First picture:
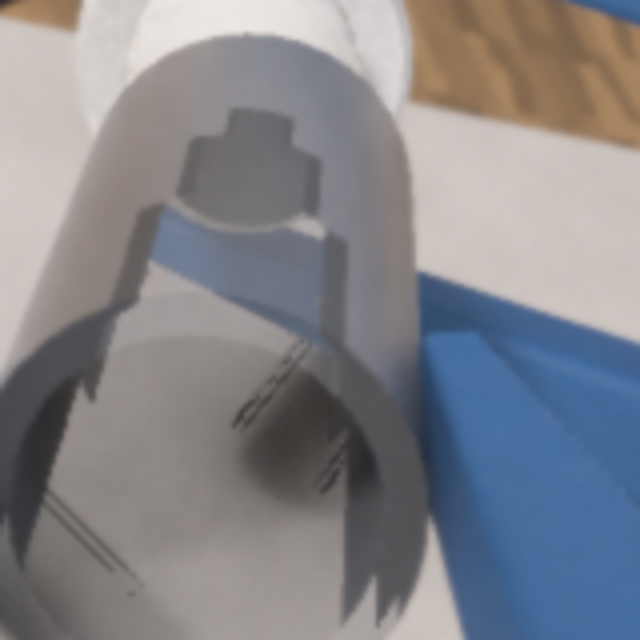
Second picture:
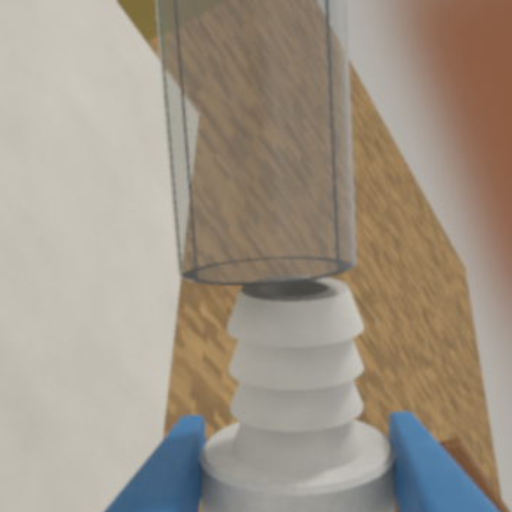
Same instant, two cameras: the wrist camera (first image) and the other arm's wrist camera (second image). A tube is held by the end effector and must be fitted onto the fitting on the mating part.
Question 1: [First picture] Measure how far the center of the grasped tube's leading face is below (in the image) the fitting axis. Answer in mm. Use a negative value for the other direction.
3
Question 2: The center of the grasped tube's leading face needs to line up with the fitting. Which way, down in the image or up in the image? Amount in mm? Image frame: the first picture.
Up, 3 mm
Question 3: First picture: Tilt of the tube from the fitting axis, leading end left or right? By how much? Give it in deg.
Right, 4 degrees
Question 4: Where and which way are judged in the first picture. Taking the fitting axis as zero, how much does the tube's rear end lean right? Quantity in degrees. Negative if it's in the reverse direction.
-4
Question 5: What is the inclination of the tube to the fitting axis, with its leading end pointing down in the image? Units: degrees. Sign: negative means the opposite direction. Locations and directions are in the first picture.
-1
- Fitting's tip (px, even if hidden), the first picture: (250, 132)
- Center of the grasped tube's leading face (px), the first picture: (249, 190)
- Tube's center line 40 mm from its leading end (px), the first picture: (202, 472)
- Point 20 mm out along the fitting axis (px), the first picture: (259, 234)
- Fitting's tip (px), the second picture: (294, 288)
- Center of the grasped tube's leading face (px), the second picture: (267, 269)
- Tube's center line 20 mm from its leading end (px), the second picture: (254, 59)
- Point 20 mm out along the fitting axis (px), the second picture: (290, 81)
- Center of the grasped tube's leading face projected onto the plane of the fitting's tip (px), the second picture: (268, 290)
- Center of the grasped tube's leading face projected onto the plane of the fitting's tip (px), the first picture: (248, 180)
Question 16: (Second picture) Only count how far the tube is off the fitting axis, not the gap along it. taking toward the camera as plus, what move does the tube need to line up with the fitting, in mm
-1 mm
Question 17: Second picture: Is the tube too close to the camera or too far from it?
Too close
